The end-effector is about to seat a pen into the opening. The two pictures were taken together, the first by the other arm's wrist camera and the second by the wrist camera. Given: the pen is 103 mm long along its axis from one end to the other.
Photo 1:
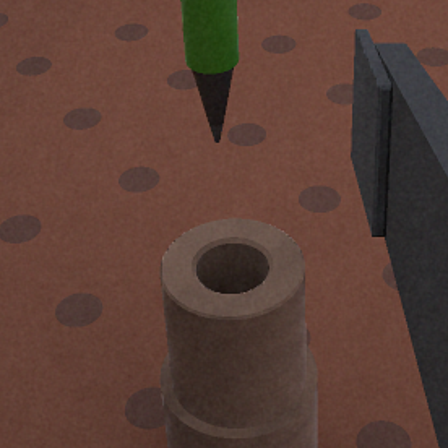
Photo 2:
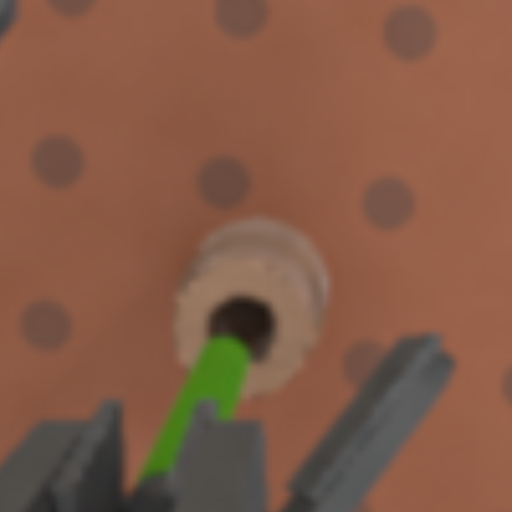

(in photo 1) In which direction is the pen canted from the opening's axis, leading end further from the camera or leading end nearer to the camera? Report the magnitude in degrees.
0 degrees
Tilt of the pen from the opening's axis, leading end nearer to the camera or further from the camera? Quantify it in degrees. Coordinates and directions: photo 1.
0 degrees
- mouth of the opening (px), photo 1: (232, 264)
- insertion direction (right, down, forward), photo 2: [0.00, -0.28, 0.96]
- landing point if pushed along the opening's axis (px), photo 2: (241, 319)
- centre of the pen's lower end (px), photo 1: (217, 141)
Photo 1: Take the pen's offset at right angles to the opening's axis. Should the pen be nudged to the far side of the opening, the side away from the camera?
No
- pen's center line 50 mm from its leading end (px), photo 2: (201, 415)
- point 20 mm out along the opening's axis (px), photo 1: (226, 165)
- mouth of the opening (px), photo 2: (241, 331)
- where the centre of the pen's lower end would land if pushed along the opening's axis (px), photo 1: (224, 258)
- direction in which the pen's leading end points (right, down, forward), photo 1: [0.04, 0.82, 0.58]
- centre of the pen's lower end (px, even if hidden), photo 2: (231, 344)
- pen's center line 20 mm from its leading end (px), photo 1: (210, 24)
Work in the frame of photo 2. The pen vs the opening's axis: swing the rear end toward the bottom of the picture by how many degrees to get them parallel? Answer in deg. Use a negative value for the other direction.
0
